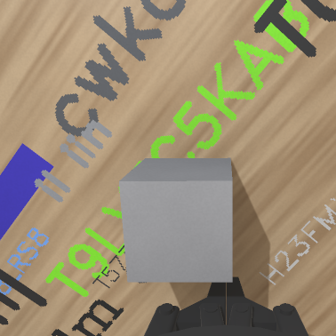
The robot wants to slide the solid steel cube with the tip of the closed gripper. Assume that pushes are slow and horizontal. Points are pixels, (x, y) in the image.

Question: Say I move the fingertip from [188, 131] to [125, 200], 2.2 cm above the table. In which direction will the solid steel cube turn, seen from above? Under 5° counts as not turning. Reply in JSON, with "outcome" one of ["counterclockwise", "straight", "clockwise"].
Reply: {"outcome": "counterclockwise"}
